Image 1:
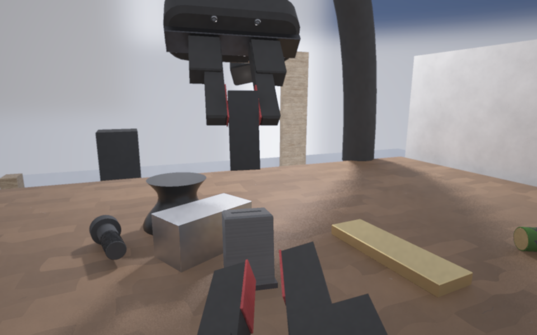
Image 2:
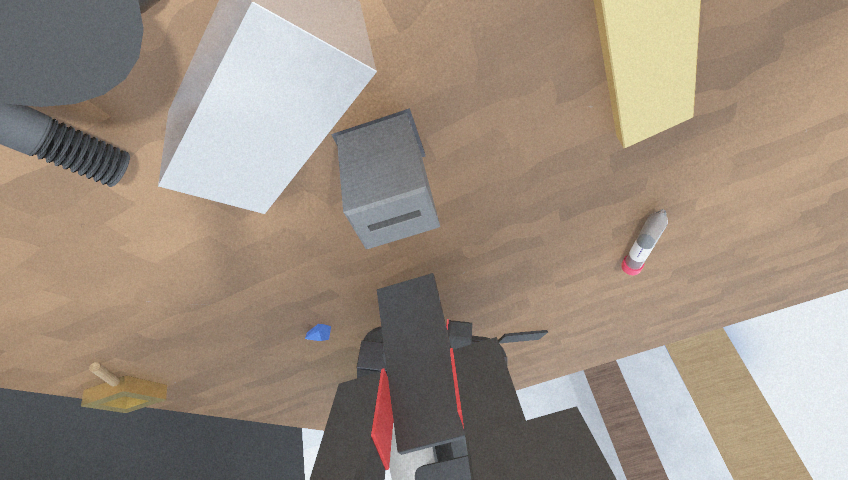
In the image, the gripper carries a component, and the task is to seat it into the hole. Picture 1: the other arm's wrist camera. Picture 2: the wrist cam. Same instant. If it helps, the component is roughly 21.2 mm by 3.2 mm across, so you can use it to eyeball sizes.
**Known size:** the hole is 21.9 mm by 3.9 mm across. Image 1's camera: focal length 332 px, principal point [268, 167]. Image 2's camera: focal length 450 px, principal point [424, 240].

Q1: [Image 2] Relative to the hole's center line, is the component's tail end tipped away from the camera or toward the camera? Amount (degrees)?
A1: 0°
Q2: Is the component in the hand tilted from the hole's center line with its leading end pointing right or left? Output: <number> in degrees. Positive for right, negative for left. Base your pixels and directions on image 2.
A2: 0
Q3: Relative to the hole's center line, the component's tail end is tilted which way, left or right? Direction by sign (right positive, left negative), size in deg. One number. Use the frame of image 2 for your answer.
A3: 0
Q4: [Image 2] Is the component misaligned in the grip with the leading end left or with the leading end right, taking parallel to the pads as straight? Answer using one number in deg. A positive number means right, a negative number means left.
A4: 1
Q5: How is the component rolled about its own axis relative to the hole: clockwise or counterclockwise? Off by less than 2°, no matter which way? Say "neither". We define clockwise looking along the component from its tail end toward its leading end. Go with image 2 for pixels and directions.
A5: neither
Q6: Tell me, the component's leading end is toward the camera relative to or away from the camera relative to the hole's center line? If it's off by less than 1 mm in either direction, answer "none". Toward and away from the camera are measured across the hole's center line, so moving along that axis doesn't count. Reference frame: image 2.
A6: none
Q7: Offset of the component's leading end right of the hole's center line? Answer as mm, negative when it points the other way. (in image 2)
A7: 0
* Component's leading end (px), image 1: [245, 170]
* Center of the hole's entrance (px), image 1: [246, 211]
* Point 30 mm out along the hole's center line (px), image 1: [245, 170]
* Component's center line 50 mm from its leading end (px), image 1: [243, 98]
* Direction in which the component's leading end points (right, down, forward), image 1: [0.03, 1.00, 0.09]
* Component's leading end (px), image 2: [405, 283]
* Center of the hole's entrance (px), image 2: [394, 221]
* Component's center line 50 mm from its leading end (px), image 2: [431, 424]
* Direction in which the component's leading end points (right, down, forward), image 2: [-0.17, -0.76, 0.62]
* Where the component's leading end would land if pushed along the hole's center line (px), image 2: [394, 221]
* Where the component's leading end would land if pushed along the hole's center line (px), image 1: [246, 211]
